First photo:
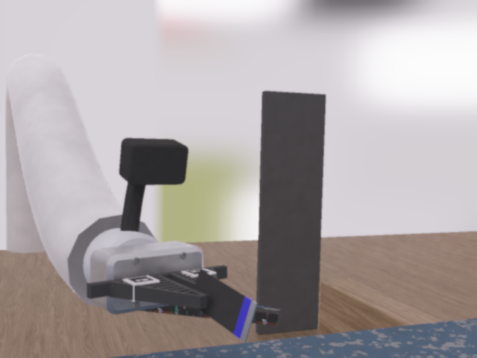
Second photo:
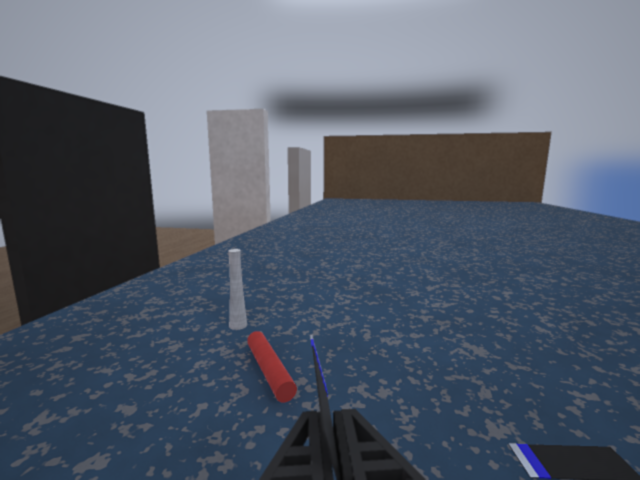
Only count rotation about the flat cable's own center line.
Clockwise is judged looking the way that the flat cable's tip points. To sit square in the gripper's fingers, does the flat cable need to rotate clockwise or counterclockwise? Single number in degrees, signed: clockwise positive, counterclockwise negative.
15
